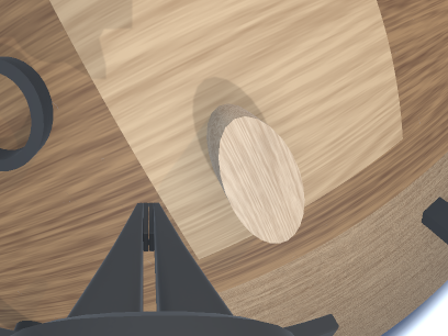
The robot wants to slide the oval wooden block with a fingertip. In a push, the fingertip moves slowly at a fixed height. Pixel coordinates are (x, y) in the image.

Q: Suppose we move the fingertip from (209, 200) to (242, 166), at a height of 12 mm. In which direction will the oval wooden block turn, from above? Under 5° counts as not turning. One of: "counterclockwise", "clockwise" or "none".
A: clockwise
